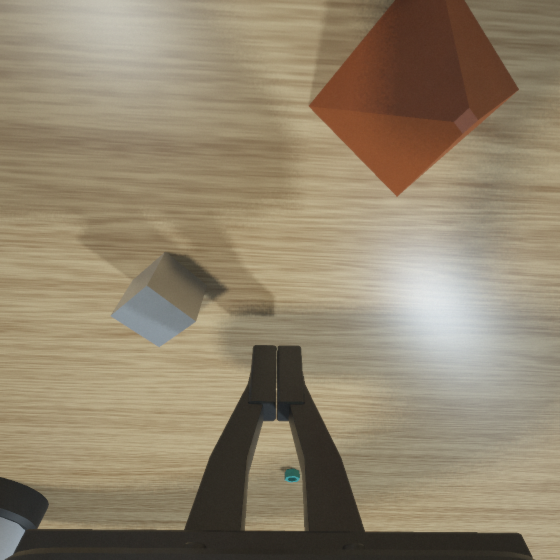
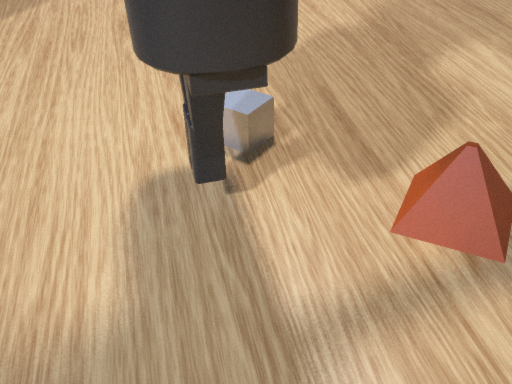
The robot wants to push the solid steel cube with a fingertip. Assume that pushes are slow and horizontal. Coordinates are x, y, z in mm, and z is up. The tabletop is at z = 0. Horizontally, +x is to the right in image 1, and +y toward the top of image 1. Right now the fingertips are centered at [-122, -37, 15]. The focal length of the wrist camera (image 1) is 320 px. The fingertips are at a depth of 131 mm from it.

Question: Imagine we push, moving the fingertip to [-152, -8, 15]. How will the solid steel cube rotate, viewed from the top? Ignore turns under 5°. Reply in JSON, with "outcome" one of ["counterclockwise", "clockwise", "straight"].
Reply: {"outcome": "counterclockwise"}

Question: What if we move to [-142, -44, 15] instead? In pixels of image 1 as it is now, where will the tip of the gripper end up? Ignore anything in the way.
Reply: [231, 366]

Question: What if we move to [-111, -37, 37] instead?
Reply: [308, 402]
